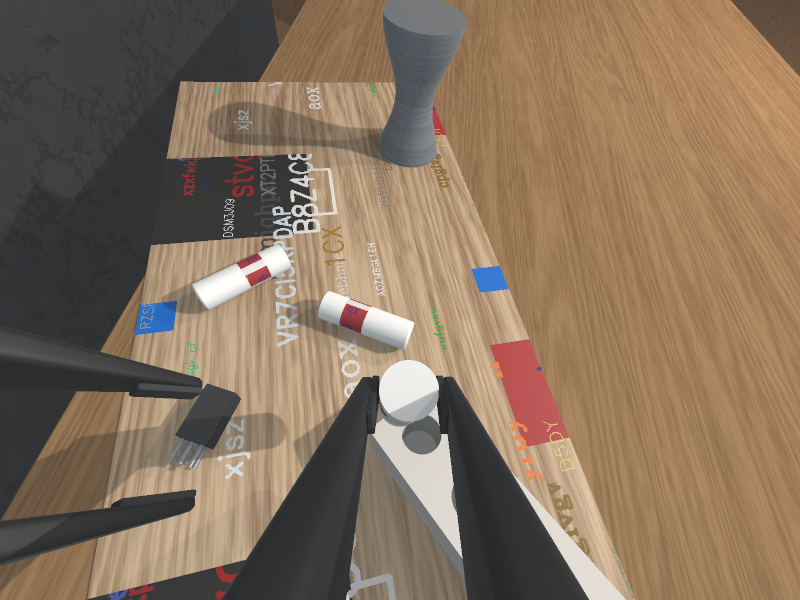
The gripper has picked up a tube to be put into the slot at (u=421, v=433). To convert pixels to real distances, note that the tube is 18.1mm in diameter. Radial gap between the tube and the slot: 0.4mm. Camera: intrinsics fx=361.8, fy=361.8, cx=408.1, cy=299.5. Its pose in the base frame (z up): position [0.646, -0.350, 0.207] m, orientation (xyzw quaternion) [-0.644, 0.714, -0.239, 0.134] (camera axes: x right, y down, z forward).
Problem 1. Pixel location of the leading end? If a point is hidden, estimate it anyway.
(399, 405)

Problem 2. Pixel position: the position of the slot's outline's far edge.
(423, 414)

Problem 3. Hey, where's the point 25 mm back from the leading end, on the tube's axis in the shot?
(403, 399)

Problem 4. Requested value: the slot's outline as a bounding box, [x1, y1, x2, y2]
[401, 413, 441, 454]

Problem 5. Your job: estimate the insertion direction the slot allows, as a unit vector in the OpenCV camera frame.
[-0.03, 0.61, 0.79]

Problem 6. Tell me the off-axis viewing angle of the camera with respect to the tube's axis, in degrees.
5

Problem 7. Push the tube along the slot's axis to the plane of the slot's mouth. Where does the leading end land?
(399, 418)

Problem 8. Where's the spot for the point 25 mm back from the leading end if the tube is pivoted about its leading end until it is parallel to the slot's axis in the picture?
(400, 381)

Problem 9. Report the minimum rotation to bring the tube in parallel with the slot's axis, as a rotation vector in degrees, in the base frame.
[0, 17, -1]

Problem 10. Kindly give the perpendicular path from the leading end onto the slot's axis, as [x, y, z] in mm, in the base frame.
[-8.3, -9.5, 1.7]

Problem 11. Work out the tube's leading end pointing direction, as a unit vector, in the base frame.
[0.17, -0.06, -0.98]

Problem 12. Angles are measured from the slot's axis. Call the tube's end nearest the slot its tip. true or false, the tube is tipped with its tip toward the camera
false

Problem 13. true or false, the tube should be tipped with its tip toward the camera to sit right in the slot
true

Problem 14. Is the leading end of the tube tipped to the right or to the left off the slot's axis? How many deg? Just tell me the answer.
4° left

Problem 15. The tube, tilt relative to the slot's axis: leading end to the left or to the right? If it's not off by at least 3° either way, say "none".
left

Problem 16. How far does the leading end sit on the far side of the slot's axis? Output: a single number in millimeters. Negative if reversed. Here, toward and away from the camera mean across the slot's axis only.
+5.8

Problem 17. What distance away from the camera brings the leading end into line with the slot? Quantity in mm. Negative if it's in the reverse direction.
-5.8

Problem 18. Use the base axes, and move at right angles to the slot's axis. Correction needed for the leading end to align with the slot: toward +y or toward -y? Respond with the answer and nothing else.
-y

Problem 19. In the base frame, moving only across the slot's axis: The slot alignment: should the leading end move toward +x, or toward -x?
-x

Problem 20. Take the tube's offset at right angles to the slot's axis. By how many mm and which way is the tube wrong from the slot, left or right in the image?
11.4 mm left

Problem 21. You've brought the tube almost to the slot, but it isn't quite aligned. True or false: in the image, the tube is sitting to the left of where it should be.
True
